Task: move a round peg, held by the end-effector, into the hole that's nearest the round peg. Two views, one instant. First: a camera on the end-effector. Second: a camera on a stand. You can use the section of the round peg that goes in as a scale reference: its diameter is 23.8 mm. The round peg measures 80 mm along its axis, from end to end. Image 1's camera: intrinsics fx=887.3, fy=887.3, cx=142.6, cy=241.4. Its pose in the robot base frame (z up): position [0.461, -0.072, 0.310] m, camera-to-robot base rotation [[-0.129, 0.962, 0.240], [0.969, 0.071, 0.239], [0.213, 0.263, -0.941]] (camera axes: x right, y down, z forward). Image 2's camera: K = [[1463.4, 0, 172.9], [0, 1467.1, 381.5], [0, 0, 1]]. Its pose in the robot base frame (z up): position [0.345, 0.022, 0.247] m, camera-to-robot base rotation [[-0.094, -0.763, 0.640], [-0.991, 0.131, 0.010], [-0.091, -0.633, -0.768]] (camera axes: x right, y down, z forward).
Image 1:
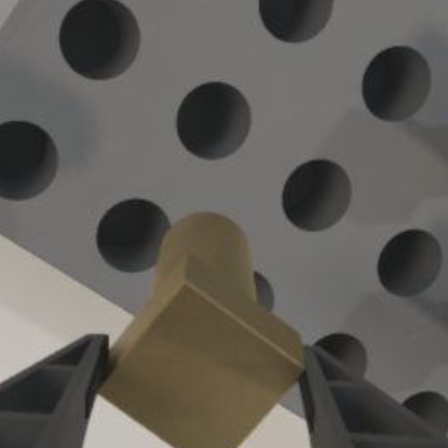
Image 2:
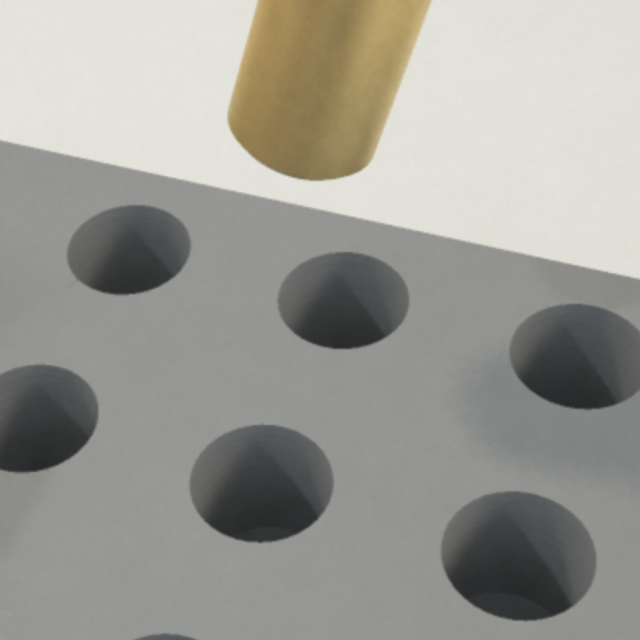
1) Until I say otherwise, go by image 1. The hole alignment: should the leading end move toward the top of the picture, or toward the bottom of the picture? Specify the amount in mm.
7 mm down
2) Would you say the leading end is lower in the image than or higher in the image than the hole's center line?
higher
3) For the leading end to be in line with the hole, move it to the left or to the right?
left
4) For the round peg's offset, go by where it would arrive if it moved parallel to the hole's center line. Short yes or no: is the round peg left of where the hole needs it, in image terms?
No
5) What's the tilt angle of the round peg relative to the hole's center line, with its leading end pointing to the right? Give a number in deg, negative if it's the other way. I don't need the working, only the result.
+17
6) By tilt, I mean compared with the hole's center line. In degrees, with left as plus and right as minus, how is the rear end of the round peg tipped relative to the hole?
+17°
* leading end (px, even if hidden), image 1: (205, 254)
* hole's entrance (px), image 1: (134, 236)
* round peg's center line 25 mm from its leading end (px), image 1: (204, 283)
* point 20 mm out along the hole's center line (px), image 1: (148, 253)
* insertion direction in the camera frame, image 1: [-0.21, -0.26, 0.94]
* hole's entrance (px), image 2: (343, 299)
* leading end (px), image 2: (298, 139)
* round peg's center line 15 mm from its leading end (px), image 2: (324, 59)
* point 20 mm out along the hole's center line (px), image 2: (342, 221)
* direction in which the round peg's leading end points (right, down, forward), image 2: [-0.20, 0.67, 0.71]
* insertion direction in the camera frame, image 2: [0.09, 0.63, 0.77]
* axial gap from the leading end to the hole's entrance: 47 mm
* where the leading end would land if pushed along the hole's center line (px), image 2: (305, 339)
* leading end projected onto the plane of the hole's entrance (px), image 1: (163, 212)
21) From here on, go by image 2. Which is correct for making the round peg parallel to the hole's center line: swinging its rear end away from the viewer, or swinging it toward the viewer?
toward
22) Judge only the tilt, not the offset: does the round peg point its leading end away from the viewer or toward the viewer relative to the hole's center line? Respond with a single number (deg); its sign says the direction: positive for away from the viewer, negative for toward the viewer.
-5
